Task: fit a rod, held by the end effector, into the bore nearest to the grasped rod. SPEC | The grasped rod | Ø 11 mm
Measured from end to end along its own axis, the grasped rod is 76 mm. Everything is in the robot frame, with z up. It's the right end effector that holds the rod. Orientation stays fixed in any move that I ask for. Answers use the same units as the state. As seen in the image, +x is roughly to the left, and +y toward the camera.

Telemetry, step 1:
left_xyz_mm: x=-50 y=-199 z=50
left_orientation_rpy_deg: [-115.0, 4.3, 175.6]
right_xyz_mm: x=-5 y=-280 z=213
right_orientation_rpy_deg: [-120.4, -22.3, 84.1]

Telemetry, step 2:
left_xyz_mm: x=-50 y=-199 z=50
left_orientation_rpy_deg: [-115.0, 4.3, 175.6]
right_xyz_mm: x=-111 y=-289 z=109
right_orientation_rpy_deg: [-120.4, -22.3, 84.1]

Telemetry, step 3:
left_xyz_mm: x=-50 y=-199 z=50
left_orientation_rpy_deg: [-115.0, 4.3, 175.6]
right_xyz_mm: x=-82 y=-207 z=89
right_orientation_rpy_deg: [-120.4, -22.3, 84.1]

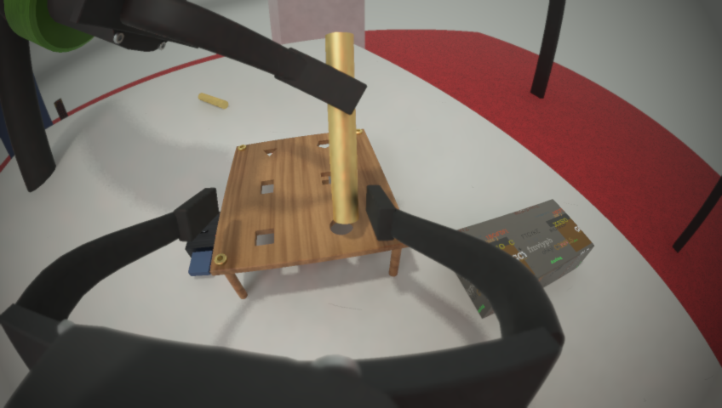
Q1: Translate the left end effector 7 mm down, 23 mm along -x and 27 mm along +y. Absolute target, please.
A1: x=-73 y=-172 z=43
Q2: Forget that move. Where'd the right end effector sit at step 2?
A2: x=-111 y=-289 z=109
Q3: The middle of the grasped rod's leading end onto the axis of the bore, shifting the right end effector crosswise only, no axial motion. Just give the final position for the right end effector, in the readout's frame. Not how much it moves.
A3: x=-80 y=-213 z=89
